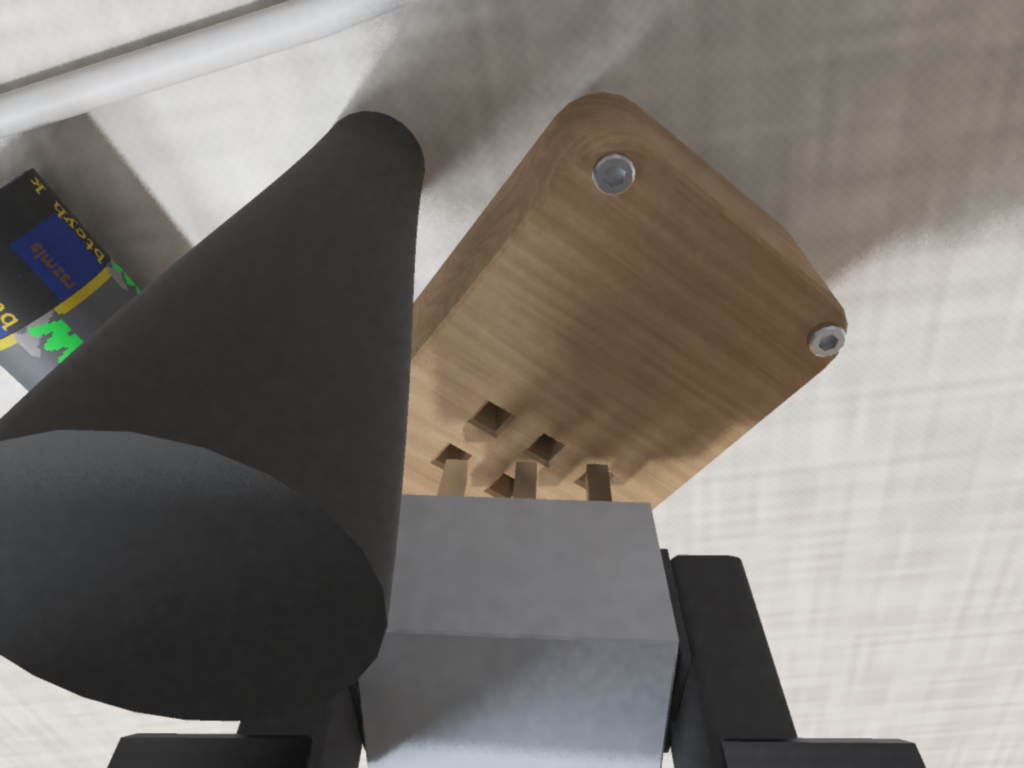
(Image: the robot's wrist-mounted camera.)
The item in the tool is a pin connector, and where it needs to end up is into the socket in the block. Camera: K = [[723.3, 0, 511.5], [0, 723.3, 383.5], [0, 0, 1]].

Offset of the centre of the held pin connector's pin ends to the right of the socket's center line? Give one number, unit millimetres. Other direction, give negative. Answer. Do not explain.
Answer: -0.1
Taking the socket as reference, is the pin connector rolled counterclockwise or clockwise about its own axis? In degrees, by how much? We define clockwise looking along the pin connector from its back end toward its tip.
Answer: 36.7° counterclockwise
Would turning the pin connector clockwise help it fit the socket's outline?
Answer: Yes.
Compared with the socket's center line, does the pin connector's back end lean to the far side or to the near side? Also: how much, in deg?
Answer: 10.6° to the near side
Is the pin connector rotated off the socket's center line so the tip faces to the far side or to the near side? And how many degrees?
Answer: 10.6° to the far side
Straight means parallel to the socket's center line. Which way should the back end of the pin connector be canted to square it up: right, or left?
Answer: It should be canted right.
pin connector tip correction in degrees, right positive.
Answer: -2.4
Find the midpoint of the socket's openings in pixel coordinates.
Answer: (526, 470)
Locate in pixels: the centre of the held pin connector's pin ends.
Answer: (526, 500)
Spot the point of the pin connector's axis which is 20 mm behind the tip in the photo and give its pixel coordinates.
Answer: (521, 576)
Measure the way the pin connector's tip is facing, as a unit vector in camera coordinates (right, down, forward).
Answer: [0.05, -0.43, 0.90]
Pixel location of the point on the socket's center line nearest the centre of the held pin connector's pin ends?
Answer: (526, 499)
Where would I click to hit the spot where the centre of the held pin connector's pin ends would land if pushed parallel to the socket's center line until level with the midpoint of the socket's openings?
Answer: (525, 470)
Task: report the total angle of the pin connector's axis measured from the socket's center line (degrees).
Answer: 10.9
